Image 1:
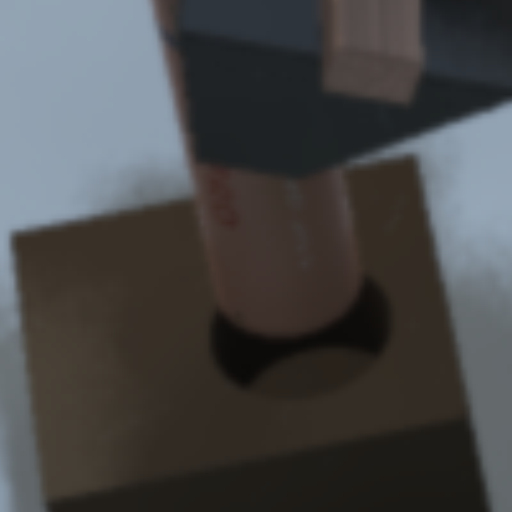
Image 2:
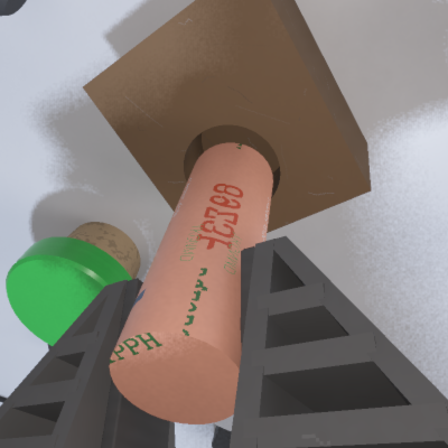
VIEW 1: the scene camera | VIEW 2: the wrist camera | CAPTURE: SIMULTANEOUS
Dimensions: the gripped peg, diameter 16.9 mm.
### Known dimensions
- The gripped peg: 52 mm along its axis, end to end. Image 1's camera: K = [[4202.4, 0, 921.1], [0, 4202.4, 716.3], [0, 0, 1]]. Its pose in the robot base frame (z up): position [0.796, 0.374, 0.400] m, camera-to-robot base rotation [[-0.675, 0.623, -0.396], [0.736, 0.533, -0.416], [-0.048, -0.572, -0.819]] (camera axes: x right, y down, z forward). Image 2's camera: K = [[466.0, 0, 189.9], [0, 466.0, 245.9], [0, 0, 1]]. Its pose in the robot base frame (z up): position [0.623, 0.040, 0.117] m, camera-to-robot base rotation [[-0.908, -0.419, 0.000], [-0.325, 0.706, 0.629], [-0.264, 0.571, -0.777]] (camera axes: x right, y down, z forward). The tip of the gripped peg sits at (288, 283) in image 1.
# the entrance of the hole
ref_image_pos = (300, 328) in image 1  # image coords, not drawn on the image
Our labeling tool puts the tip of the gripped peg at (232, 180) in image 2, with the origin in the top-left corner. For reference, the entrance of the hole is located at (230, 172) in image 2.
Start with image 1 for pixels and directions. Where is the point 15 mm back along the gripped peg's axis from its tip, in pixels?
(269, 190)
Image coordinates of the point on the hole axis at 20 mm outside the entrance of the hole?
(271, 214)
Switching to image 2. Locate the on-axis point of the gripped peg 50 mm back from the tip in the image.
(179, 369)
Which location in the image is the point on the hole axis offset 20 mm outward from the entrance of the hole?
(209, 219)
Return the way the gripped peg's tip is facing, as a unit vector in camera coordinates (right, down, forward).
[0.20, -0.58, 0.79]
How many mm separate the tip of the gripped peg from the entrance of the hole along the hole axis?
6.1 mm
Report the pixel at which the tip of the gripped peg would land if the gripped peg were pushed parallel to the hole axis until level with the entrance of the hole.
(237, 168)
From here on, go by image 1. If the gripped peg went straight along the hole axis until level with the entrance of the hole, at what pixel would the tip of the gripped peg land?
(297, 316)
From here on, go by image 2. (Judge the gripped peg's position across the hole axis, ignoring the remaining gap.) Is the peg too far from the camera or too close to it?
Too close to the camera, by 1.6 mm.
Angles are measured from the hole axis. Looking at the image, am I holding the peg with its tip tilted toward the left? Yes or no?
Yes
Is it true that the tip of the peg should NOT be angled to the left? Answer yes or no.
yes
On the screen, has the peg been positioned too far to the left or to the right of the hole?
It has been positioned too far to the right.
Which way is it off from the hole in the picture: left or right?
Right
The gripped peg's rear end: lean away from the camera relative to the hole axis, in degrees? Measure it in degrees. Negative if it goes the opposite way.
-1.3
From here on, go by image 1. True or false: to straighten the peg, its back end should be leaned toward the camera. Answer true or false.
true
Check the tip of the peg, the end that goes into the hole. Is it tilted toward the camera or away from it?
Toward the camera
